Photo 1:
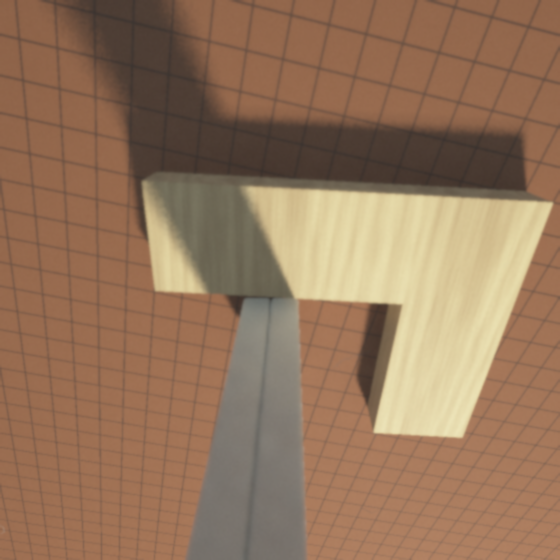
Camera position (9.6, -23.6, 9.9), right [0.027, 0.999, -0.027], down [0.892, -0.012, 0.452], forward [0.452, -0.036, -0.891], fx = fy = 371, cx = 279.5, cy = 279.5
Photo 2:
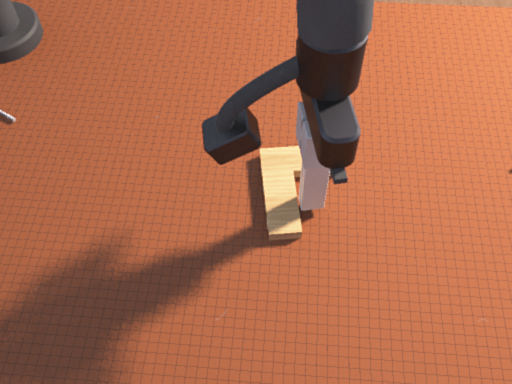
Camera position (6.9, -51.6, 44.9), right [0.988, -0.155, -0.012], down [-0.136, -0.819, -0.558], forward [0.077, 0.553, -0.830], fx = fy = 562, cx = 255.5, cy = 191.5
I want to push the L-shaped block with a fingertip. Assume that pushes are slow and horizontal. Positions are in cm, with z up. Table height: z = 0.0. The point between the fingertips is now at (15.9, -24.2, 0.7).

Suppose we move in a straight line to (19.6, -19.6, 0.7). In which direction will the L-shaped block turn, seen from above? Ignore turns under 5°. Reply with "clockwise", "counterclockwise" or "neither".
counterclockwise

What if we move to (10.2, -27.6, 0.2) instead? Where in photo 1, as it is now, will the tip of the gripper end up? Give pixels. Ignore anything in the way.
(127, 125)

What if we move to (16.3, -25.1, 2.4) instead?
(235, 380)

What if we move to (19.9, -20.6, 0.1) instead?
(378, 411)

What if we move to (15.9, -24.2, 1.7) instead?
(270, 347)

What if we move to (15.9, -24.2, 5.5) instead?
(259, 475)
